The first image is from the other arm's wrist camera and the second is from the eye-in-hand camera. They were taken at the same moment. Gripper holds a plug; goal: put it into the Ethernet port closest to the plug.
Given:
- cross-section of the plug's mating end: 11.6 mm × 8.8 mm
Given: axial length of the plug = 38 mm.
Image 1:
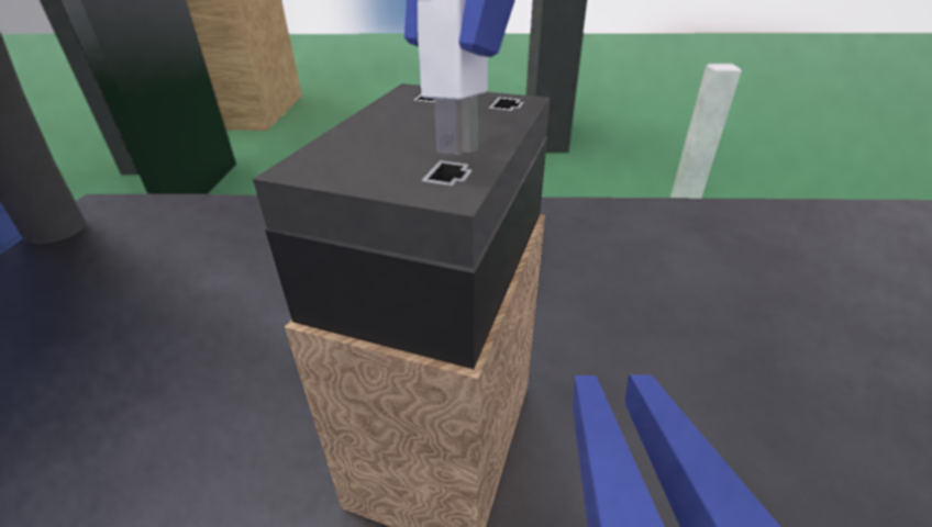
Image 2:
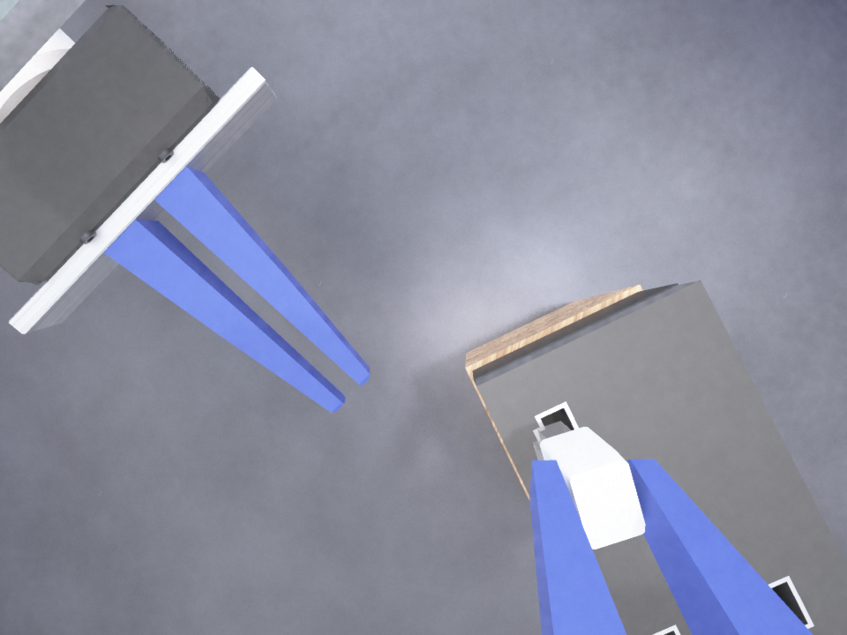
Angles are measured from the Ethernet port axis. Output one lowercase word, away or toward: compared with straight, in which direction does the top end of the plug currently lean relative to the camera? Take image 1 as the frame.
away

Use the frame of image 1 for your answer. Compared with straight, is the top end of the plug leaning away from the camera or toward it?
Away

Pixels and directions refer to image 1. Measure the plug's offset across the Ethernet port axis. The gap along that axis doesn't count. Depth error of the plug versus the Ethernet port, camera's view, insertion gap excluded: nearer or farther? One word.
nearer

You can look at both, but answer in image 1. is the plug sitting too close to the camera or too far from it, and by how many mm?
too close to the camera, 1.0 mm

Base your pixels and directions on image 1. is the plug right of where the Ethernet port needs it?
yes

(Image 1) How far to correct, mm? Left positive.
3.4 mm

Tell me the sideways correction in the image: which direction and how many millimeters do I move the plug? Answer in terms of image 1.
Left, 3.4 mm
